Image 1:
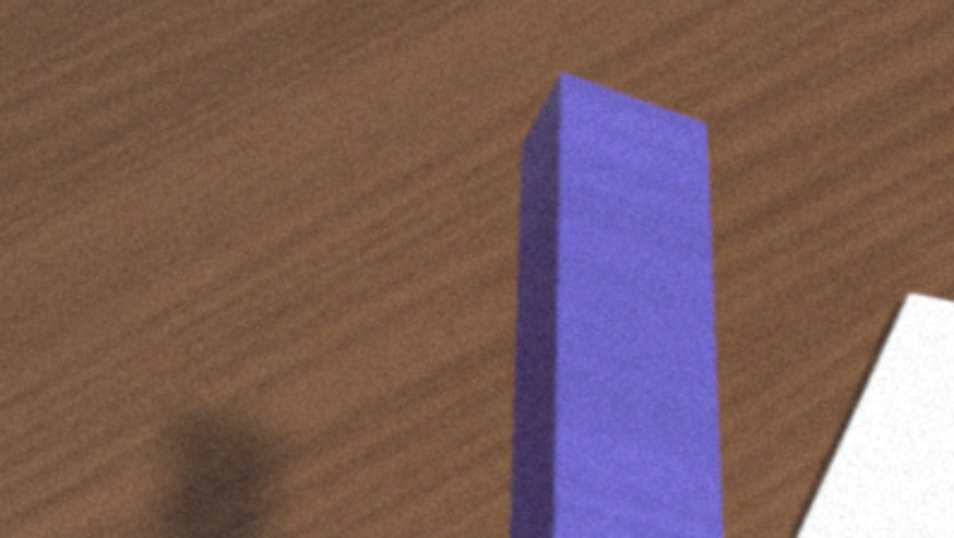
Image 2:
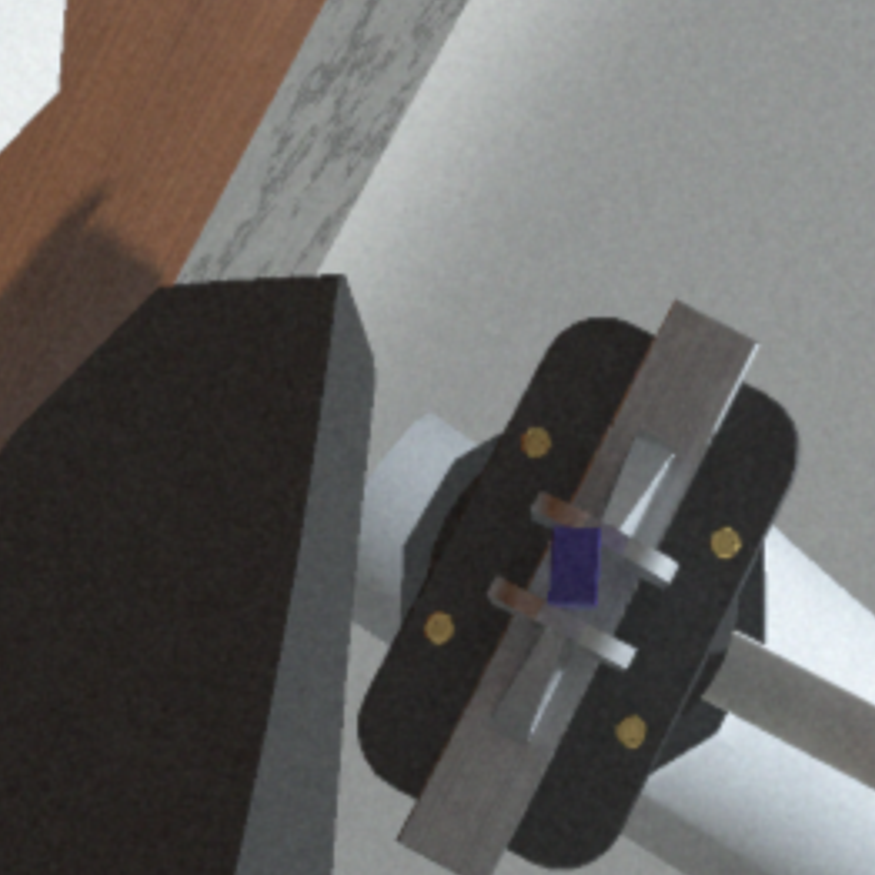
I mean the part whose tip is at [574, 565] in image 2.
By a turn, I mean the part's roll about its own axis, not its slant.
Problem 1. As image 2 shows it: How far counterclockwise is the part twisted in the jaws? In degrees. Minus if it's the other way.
25
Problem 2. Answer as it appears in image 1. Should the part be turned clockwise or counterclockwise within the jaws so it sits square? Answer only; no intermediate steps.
Counterclockwise
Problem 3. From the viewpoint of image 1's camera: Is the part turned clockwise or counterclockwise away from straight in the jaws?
Clockwise
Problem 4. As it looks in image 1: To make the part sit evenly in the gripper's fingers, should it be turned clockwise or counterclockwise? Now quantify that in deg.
Counterclockwise, 25°
